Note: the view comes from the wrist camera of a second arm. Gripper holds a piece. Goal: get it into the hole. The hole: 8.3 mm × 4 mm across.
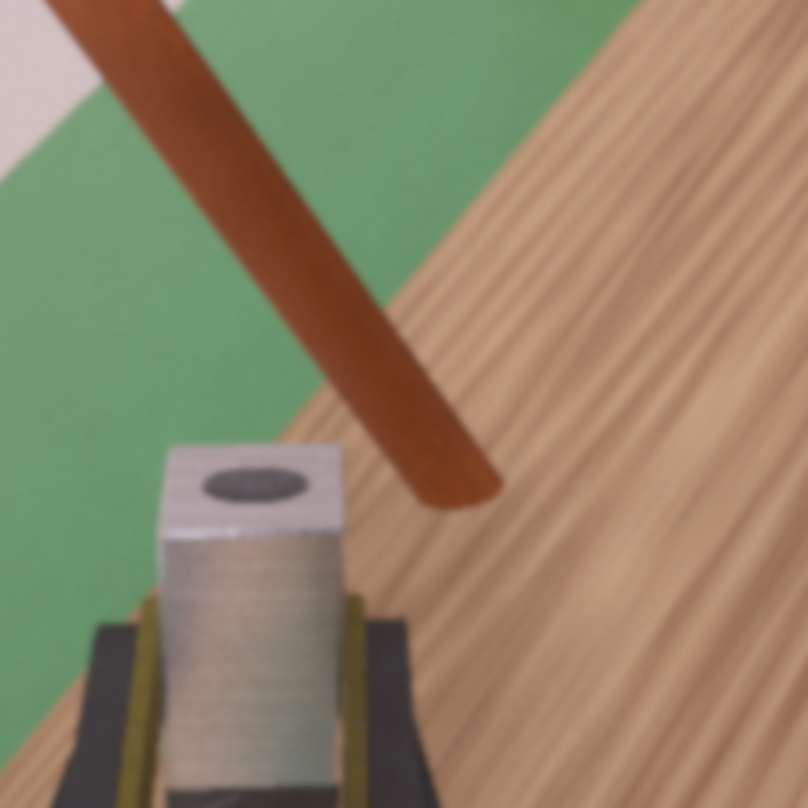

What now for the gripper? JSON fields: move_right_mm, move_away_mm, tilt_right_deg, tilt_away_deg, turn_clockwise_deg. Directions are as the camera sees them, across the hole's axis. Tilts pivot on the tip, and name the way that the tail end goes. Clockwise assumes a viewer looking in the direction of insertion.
{"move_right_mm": -15.5, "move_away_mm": 3.7, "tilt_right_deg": 32, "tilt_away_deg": 3, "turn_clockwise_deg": -27}

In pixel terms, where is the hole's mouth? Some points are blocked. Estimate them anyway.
[255, 485]

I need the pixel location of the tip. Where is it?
[462, 494]

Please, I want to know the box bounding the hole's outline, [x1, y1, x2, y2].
[201, 466, 309, 504]

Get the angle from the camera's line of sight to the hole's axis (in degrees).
49°

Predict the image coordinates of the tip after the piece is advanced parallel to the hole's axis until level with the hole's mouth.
[460, 525]
